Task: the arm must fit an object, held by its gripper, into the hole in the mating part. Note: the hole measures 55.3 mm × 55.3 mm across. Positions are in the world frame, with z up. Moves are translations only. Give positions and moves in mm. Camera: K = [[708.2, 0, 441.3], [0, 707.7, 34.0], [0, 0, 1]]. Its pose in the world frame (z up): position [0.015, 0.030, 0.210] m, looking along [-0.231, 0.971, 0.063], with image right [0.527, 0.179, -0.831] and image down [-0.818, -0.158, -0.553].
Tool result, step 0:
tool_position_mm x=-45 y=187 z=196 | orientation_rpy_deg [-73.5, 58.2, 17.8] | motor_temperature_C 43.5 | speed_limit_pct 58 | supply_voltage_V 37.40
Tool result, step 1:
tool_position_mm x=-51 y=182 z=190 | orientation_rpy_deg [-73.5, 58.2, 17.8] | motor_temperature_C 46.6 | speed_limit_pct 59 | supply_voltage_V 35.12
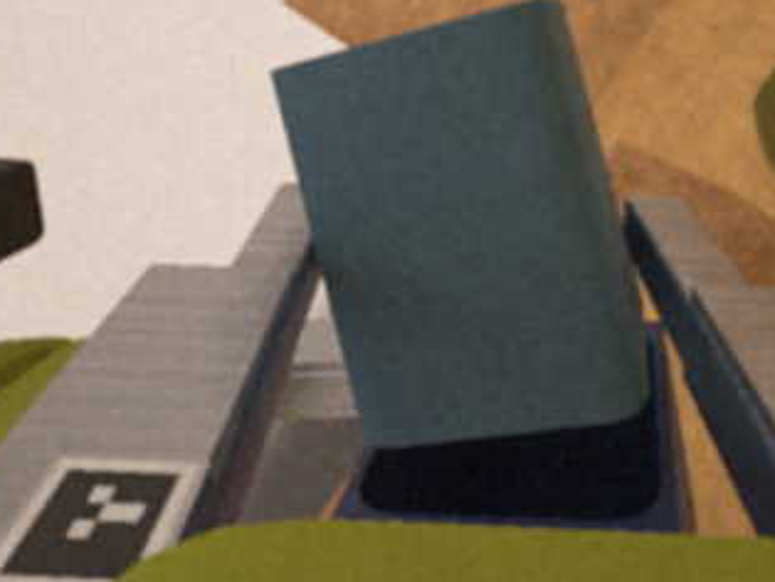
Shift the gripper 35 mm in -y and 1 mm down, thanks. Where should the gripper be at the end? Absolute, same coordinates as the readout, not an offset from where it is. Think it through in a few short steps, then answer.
Now at x=-51 y=182 z=190
Move by x=0 y=-35 z=-1
x: -51 + 0 = -51
y: 182 - 35 = 147
z: 190 - 1 = 189
Answer: x=-51 y=147 z=189

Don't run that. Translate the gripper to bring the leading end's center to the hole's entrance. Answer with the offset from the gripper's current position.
x=-6 y=-4 z=-5

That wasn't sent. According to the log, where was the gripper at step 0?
x=-45 y=187 z=196
